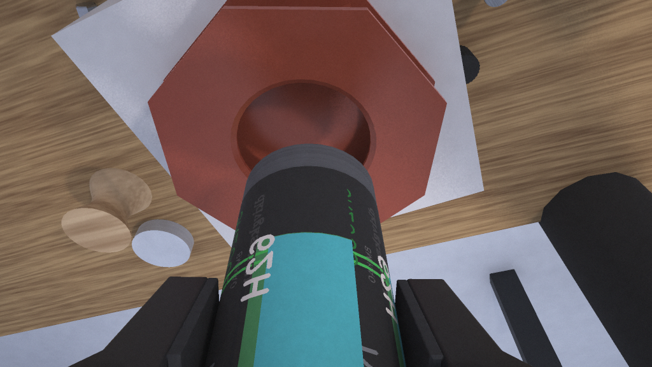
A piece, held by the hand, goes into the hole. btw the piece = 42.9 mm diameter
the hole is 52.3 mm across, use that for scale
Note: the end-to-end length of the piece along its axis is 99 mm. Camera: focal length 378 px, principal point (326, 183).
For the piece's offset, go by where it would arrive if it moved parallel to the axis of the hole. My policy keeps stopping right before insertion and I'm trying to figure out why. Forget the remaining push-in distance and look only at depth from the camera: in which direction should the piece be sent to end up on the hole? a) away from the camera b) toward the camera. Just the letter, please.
b
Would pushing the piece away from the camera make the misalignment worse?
Yes
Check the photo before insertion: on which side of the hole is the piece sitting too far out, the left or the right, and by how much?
The right, 3 mm
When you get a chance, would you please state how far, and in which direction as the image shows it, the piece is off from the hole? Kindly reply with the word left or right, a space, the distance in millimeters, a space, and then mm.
right 3 mm
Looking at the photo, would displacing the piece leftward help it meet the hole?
Yes
